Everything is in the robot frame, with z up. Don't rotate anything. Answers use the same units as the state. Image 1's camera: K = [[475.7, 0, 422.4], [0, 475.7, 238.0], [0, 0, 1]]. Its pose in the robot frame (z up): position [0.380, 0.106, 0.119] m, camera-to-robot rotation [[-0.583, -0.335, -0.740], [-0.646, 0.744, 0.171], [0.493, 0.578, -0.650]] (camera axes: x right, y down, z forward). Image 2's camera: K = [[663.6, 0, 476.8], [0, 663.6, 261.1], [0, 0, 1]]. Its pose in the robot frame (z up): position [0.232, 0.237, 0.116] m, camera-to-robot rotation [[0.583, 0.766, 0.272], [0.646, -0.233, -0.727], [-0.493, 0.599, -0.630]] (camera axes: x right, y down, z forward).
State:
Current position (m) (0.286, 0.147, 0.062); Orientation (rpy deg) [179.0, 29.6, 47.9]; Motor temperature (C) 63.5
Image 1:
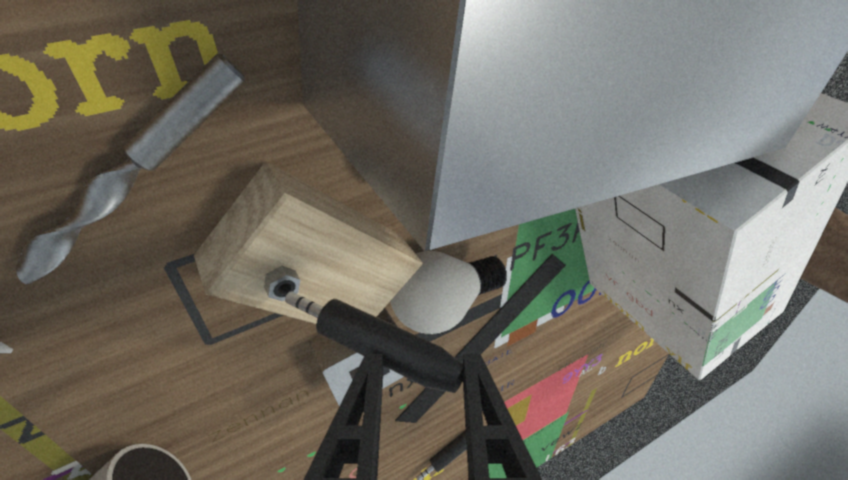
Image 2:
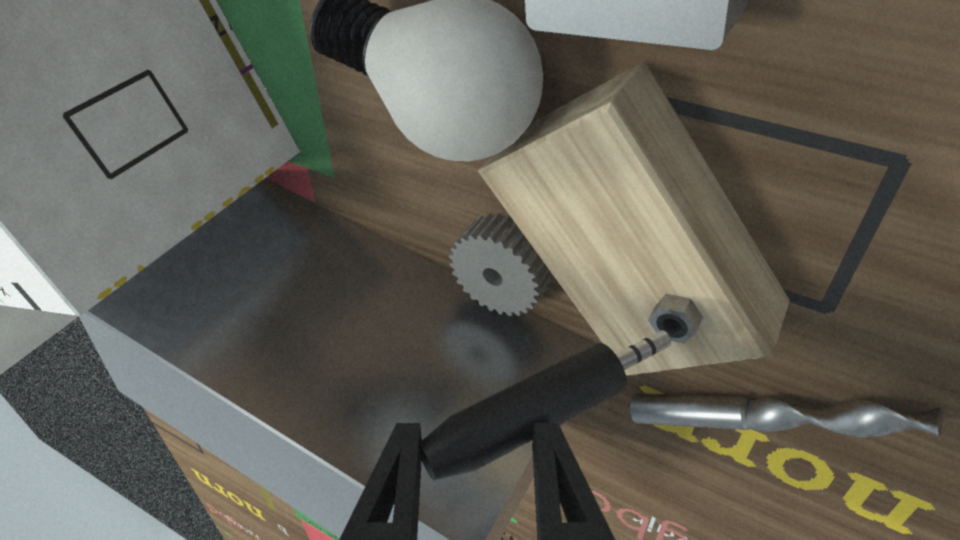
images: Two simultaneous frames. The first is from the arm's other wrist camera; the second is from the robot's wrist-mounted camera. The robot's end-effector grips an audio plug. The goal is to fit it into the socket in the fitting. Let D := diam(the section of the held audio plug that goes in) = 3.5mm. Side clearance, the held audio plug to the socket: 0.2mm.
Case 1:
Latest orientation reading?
[179.0, 29.6, 47.9]

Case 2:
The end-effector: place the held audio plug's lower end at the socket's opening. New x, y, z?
(0.286, 0.147, 0.059)

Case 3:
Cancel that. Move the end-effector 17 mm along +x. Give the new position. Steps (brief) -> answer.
Now at (0.286, 0.147, 0.062)
Move by (0.017, 0.000, 0.000)
x: 0.286 + 0.017 = 0.303
y: 0.147 + 0.000 = 0.147
z: 0.062 + 0.000 = 0.062
Answer: (0.303, 0.147, 0.062)
